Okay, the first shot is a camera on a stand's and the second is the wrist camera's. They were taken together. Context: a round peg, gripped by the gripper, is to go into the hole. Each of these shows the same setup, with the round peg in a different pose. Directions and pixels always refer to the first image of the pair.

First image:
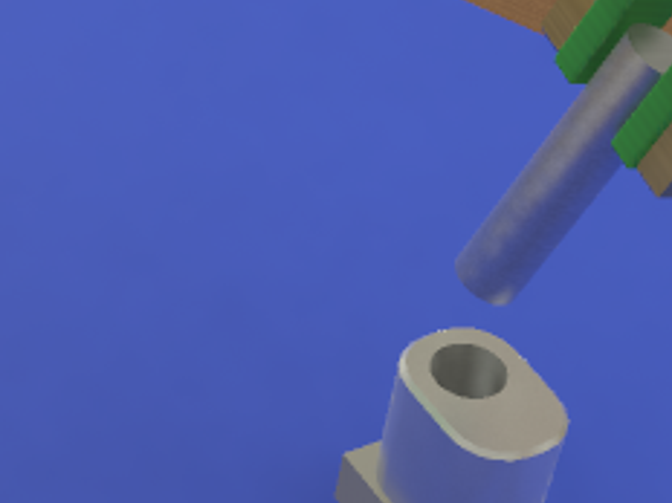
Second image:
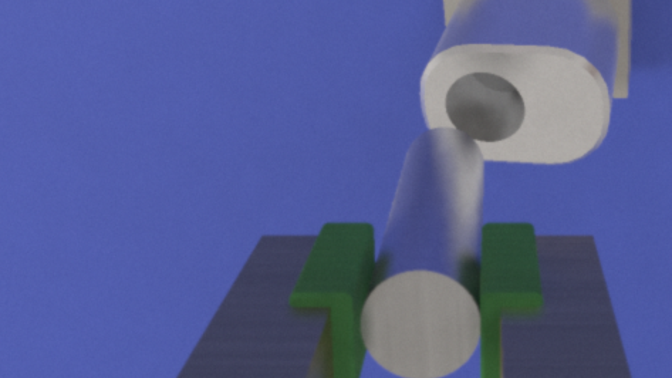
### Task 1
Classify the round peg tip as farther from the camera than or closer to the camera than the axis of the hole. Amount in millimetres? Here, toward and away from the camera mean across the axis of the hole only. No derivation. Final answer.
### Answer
farther, 3.1 mm

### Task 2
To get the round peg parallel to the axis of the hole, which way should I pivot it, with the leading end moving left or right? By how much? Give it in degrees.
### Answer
right, 19°

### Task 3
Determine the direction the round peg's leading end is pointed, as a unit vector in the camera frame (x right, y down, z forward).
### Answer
[-0.44, 0.58, 0.68]

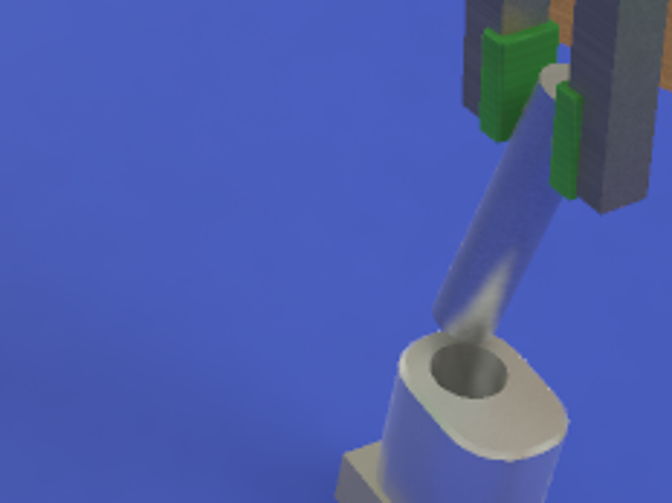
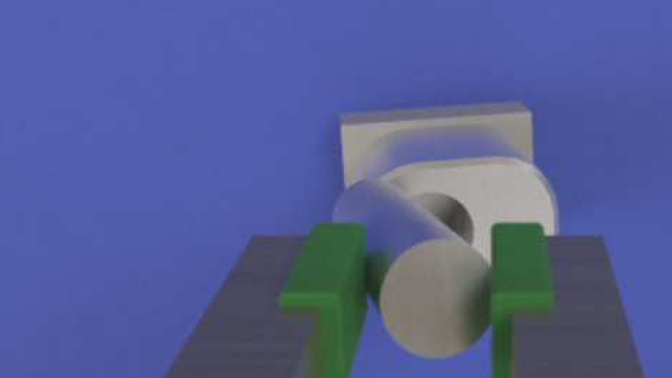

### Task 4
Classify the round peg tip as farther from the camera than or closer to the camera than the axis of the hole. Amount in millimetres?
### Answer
farther, 11.8 mm

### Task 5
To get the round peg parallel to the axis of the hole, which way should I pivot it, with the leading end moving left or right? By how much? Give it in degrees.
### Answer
right, 9°

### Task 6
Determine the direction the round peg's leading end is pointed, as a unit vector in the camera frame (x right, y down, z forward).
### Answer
[-0.27, 0.63, 0.73]
